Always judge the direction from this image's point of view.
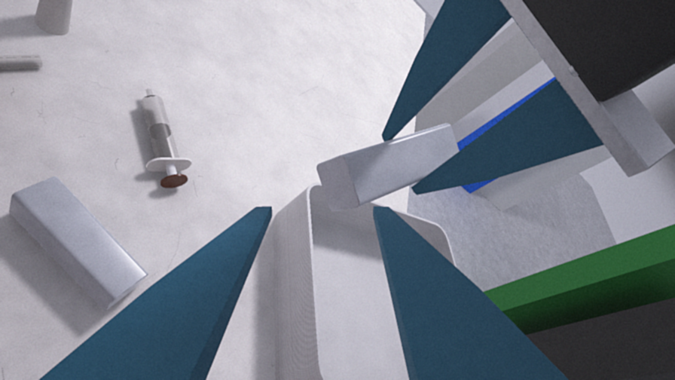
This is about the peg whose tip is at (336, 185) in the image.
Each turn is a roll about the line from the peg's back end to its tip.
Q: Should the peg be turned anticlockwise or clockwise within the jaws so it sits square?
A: Anticlockwise
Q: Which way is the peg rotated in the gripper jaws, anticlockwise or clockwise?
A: Clockwise
